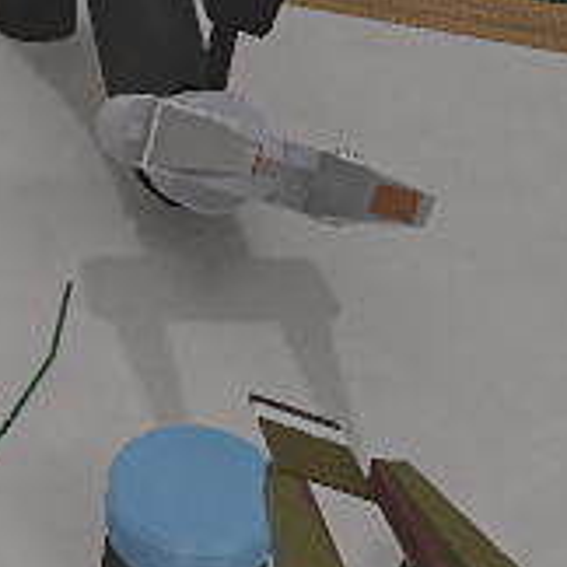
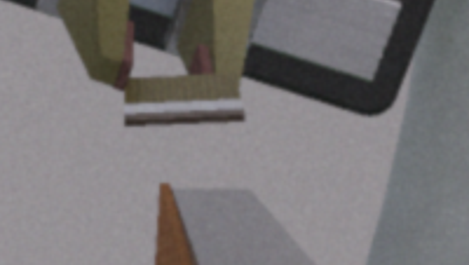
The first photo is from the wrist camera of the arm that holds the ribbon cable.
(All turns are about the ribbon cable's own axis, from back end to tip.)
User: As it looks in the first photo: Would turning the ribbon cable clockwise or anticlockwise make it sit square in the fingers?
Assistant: anticlockwise
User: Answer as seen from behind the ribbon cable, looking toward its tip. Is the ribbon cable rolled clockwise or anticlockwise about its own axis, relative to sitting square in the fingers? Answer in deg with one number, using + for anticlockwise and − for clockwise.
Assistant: -21
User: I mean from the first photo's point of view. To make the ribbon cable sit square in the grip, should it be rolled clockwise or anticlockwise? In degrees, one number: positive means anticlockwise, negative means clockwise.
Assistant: 21
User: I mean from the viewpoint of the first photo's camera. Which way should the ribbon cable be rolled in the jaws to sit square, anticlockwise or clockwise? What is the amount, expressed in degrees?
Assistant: anticlockwise, 21°
